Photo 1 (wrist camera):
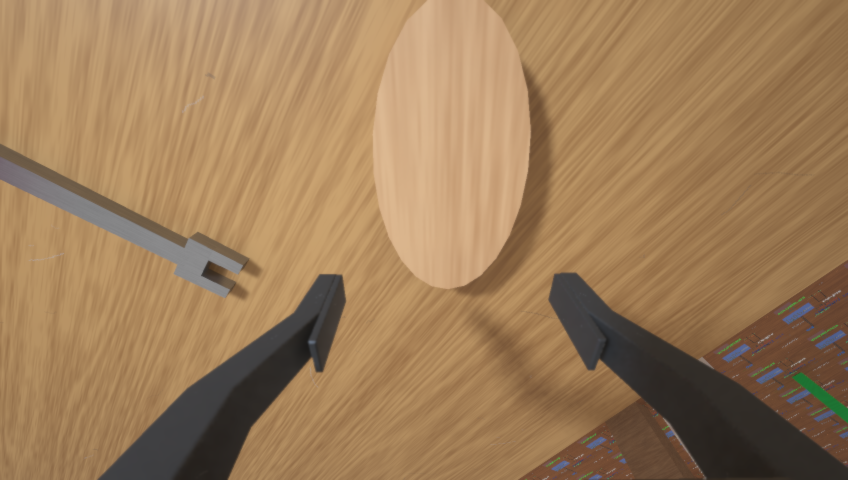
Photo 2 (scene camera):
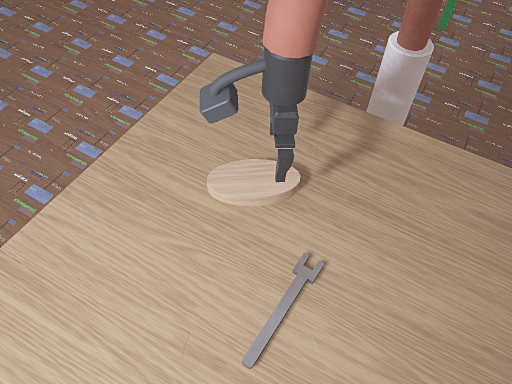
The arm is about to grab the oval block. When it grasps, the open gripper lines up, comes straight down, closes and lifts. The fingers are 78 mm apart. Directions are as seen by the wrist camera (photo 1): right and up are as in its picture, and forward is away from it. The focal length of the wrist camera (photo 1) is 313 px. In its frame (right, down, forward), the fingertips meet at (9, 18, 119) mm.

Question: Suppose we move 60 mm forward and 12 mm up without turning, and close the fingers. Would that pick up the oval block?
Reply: Yes
